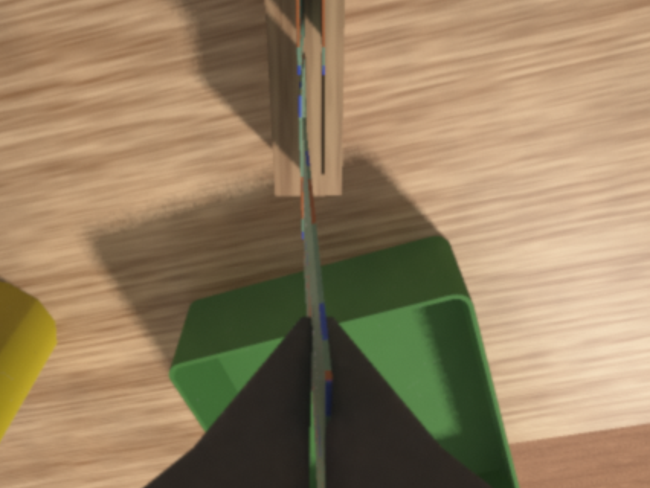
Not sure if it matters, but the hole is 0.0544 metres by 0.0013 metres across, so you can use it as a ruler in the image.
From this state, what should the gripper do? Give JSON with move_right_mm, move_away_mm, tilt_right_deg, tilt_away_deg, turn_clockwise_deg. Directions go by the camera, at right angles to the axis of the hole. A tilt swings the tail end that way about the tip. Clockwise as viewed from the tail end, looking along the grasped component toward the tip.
{"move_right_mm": 6.0, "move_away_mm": 3.0, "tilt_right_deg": -3, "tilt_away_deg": -3, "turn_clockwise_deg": 0}
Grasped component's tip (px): (304, 201)
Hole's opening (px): (322, 117)
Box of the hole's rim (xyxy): [320, 55, 324, 172]
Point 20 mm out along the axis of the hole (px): (323, 135)
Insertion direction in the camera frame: [0.00, -0.49, 0.87]
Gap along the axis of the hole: 76.9 mm
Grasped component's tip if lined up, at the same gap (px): (324, 210)
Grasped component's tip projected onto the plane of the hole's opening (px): (308, 110)
